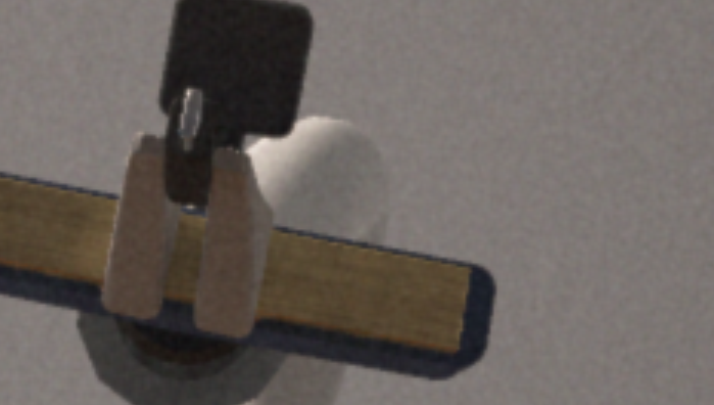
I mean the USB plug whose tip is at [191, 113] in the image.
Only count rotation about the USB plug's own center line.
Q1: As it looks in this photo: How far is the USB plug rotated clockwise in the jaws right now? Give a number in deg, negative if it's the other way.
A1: 0
